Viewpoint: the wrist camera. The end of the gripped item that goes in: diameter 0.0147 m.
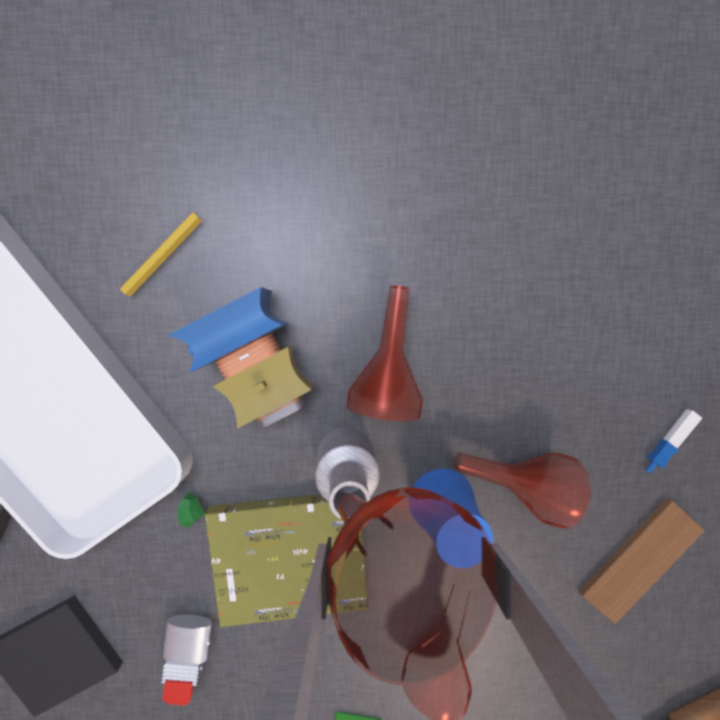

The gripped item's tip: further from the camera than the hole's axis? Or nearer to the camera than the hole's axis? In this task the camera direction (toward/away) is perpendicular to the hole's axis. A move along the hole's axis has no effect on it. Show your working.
Tip at (350, 507), hole at (349, 501)
Gap along the axis ≈ 25.9 mm
Pushed straight in, it lands at (348, 482)
Its miss has a component of 18.7 px nearer to the camera
Scale that way ≈ 1.83 px/mm
Offset = 18.7 / 1.83 = 10.2 mm
So: nearer
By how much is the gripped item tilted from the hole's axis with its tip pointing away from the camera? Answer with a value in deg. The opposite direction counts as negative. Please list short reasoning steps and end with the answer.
Tip at (350, 507)
50 mm back along its center line: (387, 549)
If it were straight, that would be at (357, 584)
The difference has a component of 27.3 px nearer to the camera
At about 2.85 px/mm, that's 27.3 / 2.85 = 9.6 mm
Its rear end leans asin(9.6 / 50) = 11° that way, so its tip points further from the camera
So: 11
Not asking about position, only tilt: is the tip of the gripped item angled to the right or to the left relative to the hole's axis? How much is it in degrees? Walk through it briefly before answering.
Tip at (350, 507)
50 mm back along its center line: (387, 549)
If it were straight, that would be at (357, 584)
The difference has a component of 33.3 px to the right
At about 3.08 px/mm, that's 33.3 / 3.08 = 10.8 mm
Its rear end leans asin(10.8 / 50) = 12° that way, so its tip points to the left
So: left, 12°
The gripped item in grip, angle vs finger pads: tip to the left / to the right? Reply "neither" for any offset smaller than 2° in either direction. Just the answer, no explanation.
left
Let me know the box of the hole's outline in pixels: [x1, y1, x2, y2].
[333, 485, 366, 516]
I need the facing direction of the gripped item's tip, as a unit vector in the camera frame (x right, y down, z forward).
[-0.26, 0.09, 0.96]
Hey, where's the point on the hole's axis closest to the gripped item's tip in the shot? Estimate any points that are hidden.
(352, 528)
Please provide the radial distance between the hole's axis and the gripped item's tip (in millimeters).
10.2 mm
